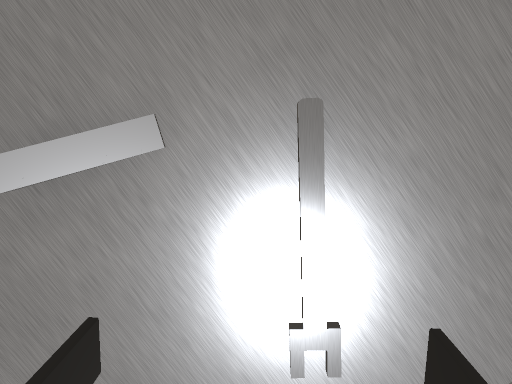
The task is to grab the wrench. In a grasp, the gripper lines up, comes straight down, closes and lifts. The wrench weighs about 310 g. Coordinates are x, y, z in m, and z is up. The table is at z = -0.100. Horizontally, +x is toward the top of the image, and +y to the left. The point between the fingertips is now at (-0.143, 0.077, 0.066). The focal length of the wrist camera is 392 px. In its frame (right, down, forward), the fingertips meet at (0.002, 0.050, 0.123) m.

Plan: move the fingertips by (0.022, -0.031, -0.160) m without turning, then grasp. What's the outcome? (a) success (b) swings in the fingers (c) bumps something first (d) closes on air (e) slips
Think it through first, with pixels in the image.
Open fingertips: (237, 193) and (382, 197)
Their height above the table: 0.007 m
Way in: clear.
The fingers overlap it by 0.003 m from their tips.
Width at the pads: 0.018 m
Once gripped, the pads press on it head-on.
Weight: about 310 g
Center of mass: (313, 256), 0.045 m horizontally from the middle of where it's gripped
The pads can hold that.
Answer: a

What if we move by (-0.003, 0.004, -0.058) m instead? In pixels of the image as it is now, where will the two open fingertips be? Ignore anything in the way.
(144, 282) and (366, 289)

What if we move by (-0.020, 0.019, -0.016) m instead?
(69, 369) and (349, 379)

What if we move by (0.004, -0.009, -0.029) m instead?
(154, 296) and (421, 305)

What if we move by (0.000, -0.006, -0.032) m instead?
(148, 301) and (408, 309)
